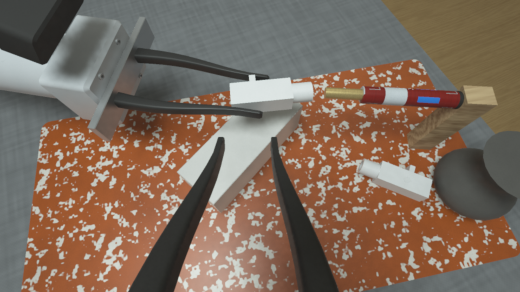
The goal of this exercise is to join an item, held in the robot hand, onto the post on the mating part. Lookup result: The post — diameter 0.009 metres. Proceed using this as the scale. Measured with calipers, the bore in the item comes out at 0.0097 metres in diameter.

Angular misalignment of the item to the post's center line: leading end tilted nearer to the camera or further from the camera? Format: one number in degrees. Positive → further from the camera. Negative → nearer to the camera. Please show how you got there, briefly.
If it were straight, the item would be seen about 82° from end-on
It's seen about 77° from end-on
Its tail end leans 82 - 77 = 5° nearer to the camera, so its leading end points further from the camera
Answer: 5
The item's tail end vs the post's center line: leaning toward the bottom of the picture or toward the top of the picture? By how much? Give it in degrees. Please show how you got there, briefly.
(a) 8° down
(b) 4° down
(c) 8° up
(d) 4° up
Leading end at (311, 91)
50 mm back along its center line: (249, 97)
If it were straight, that would be at (249, 88)
The difference has a component of 9.2 px toward the bottom of the picture
At about 1.26 px/mm, that's 9.2 / 1.26 = 7.3 mm
Its tail end leans asin(7.3 / 50) = 8° that way, so its leading end points toward the top of the picture
Answer: a
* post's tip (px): (325, 92)
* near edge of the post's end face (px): (326, 92)
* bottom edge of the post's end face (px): (324, 98)
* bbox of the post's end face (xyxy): [323, 87, 326, 98]
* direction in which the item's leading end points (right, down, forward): [0.99, -0.10, 0.02]
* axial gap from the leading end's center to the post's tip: 11.7 mm
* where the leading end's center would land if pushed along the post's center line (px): (325, 92)
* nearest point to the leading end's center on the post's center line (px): (310, 92)
